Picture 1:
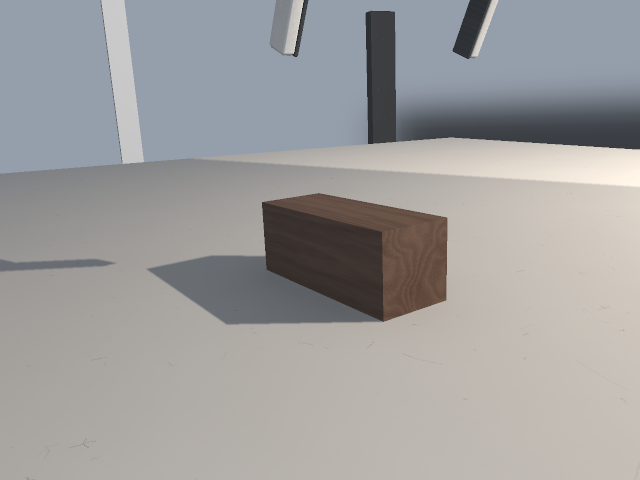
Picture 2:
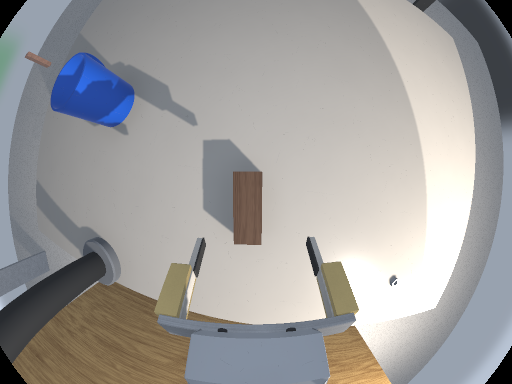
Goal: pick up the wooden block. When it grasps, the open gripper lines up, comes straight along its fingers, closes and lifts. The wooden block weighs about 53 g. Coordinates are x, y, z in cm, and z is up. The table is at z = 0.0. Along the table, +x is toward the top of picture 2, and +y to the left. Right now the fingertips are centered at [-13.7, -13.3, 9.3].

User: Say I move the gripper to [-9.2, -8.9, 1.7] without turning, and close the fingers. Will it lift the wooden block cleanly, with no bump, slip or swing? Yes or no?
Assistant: No

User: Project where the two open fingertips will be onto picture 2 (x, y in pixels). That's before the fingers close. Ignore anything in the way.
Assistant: [185, 183] and [253, 182]

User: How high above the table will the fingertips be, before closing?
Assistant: 1.7 cm
